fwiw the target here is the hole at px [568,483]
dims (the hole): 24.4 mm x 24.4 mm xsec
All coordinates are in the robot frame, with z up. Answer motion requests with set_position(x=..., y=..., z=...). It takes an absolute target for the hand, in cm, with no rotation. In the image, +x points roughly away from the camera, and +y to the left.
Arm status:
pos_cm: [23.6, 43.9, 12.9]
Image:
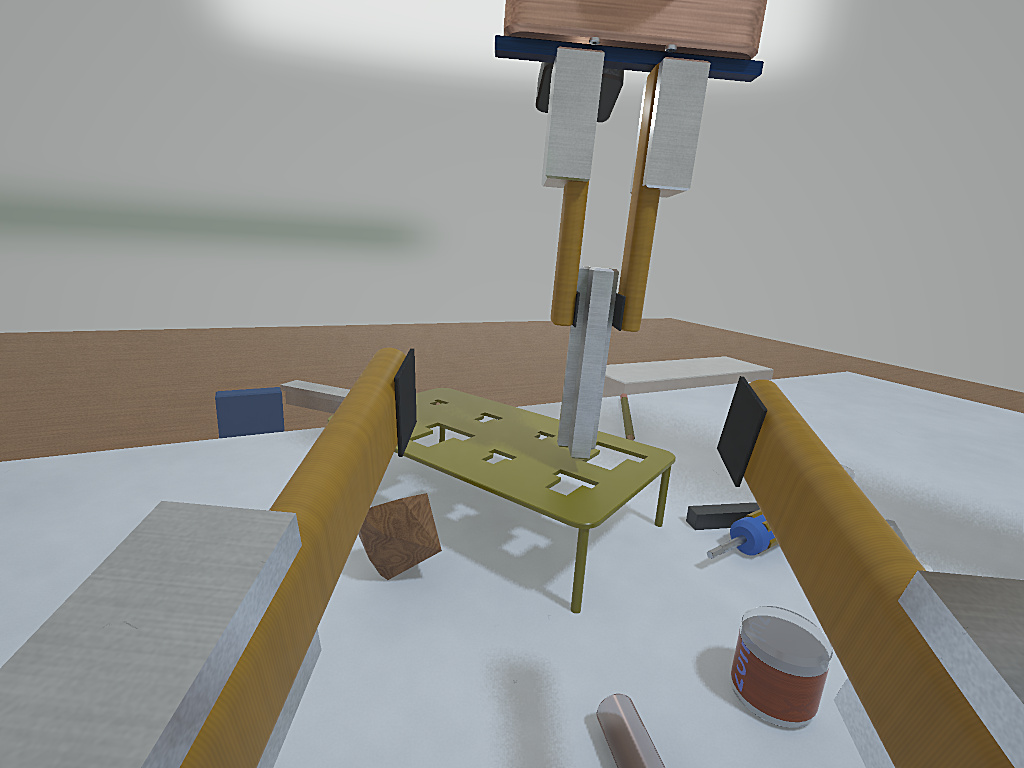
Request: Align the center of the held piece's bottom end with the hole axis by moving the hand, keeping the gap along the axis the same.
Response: set_position(x=21.5, y=44.5, z=12.9)

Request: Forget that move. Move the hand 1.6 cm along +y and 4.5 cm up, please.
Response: set_position(x=23.6, y=45.5, z=17.4)
